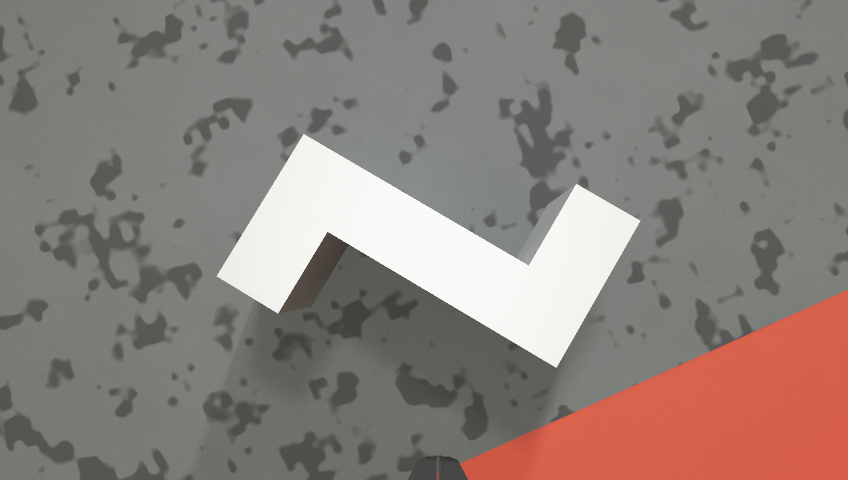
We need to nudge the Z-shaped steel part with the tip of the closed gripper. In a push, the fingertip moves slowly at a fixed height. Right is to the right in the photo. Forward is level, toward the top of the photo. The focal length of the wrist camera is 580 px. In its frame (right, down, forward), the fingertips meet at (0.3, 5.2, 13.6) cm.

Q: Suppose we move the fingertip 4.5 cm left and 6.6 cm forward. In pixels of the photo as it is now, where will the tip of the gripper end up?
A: (252, 186)

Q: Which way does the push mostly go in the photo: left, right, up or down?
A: up

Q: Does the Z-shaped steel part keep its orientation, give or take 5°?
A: No

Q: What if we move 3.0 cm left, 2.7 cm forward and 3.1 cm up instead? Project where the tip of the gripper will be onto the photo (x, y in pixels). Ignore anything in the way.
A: (275, 364)

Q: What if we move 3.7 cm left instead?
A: (280, 461)
